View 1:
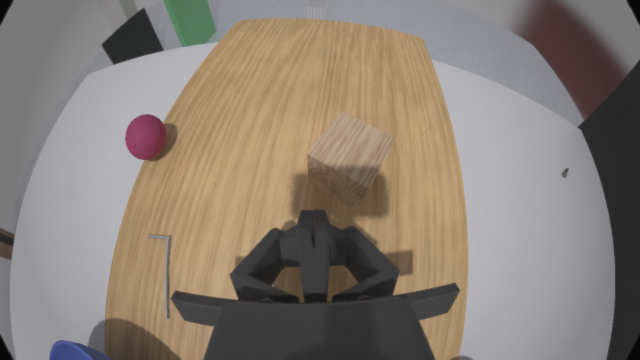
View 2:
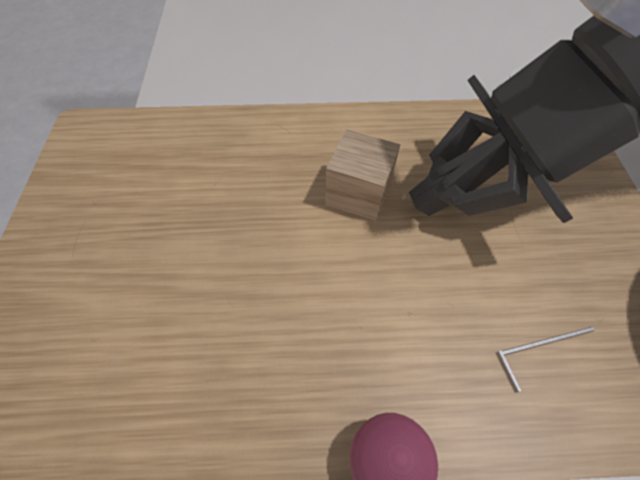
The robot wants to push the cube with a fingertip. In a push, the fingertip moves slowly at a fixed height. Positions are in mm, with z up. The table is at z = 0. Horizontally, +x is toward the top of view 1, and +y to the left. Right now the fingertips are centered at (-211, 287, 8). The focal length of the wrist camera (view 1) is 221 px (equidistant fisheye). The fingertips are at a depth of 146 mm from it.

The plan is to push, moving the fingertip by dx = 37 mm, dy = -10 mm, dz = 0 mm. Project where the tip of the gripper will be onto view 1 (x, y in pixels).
(327, 173)

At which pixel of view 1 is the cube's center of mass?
(349, 161)

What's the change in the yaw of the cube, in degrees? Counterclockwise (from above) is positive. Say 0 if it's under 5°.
-14

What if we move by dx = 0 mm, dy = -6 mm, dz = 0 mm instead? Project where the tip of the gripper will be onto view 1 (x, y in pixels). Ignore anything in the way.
(322, 223)

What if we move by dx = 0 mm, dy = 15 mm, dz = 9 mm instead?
(289, 219)
